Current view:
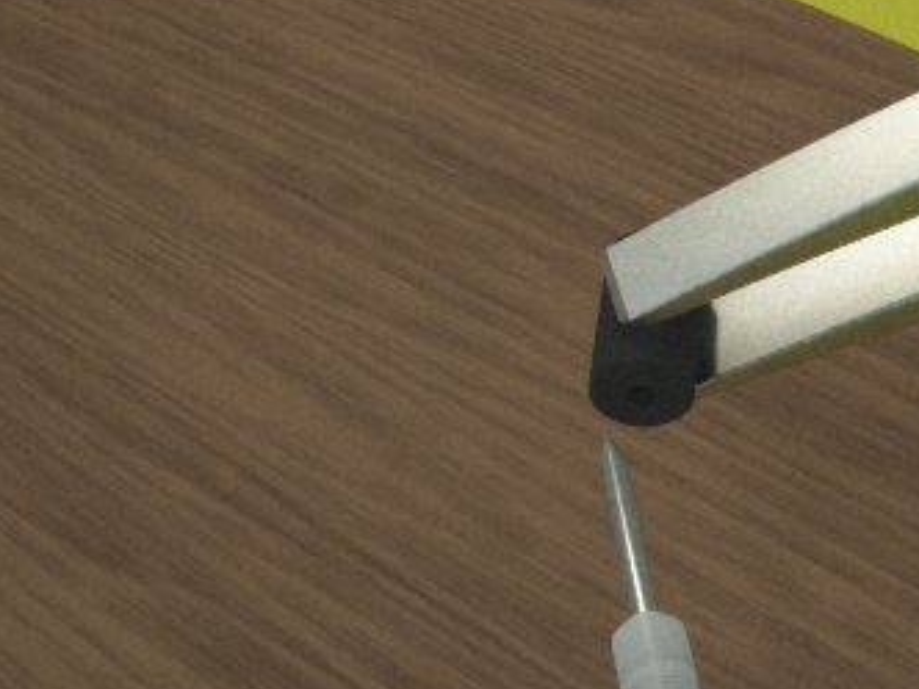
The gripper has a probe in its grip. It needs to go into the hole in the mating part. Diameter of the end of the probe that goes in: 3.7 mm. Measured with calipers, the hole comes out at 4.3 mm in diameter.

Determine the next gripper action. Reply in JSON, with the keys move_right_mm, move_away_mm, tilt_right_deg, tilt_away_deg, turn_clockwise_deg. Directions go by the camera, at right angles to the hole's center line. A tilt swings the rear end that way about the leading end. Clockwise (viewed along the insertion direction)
{"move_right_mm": 4.0, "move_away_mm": 3.2, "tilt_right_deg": -13, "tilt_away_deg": 8, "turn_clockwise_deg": 0}
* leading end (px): (606, 434)
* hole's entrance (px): (640, 395)
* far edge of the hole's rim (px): (639, 405)
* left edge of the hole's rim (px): (625, 394)
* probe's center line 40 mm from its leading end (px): (658, 684)
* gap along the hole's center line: 10 mm
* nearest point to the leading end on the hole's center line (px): (634, 452)
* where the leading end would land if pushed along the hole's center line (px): (613, 378)
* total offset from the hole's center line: 5 mm
